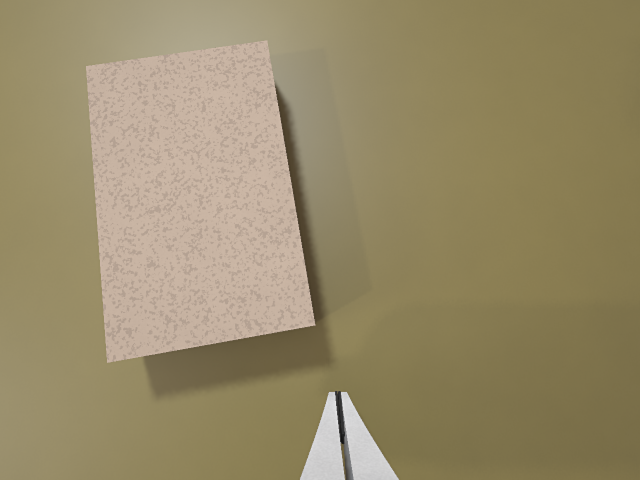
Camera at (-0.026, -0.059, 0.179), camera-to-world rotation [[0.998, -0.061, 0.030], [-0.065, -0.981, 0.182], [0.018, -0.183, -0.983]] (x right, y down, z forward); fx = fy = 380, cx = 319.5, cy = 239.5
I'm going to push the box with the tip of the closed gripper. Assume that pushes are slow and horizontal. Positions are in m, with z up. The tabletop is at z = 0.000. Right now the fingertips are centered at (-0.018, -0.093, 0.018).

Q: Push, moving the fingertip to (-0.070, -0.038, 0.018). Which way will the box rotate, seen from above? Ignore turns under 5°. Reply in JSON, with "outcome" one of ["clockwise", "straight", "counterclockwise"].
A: {"outcome": "clockwise"}

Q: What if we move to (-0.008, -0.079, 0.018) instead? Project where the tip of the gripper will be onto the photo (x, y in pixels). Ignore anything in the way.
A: (360, 357)
